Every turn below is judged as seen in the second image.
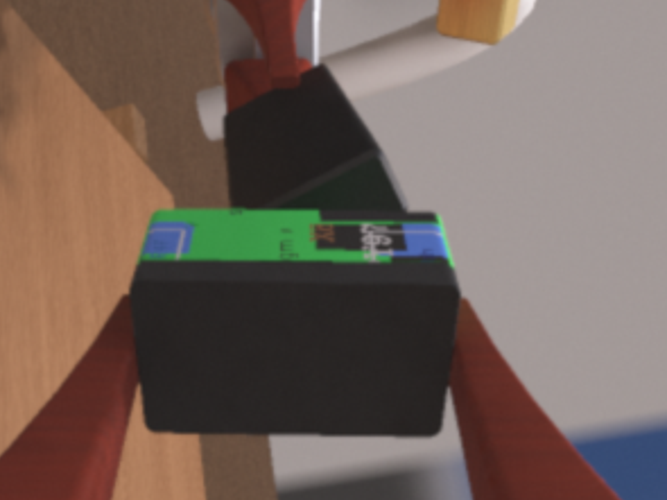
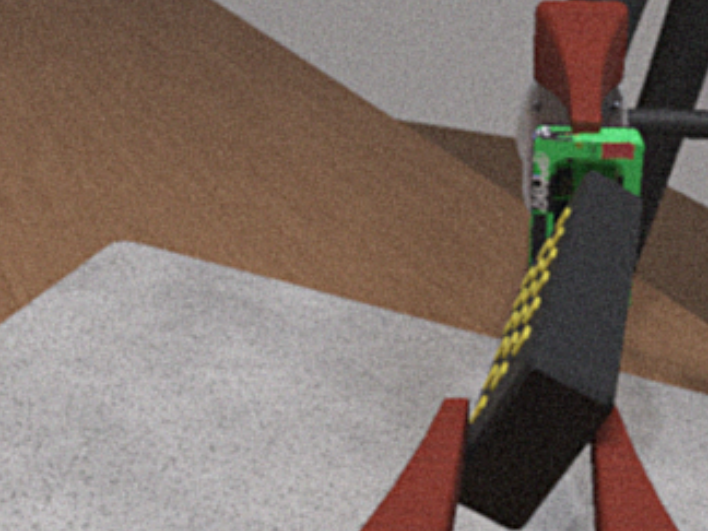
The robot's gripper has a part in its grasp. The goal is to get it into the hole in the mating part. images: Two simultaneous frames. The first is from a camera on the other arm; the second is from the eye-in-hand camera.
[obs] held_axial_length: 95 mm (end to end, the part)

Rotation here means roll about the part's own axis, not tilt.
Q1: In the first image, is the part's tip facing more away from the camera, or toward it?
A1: toward
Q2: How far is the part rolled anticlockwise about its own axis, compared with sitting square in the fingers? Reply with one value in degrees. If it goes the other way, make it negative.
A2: -26
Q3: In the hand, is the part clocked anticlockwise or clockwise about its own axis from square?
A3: clockwise
